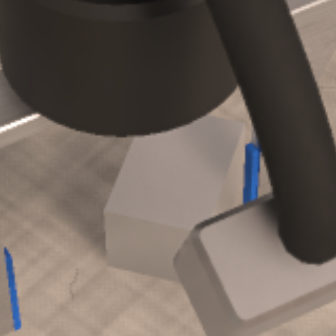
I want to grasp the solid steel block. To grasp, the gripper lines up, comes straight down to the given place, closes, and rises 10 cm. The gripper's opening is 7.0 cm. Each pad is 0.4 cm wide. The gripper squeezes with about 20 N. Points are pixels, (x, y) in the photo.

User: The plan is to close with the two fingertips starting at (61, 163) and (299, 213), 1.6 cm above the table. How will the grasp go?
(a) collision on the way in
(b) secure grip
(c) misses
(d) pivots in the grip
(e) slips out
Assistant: b
